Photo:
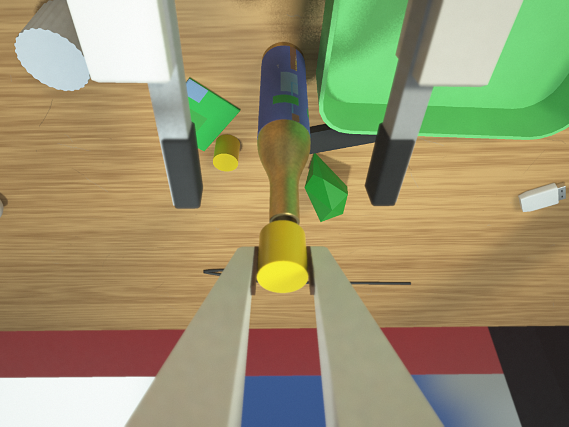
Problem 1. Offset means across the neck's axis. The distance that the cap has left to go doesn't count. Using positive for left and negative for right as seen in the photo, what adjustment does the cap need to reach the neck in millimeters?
-1 mm
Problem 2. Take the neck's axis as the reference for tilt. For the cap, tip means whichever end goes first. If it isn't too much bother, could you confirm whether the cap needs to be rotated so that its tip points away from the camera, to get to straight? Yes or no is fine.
No
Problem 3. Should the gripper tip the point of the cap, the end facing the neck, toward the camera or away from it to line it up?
Toward the camera
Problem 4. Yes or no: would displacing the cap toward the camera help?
No
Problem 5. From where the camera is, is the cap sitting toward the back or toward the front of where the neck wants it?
front
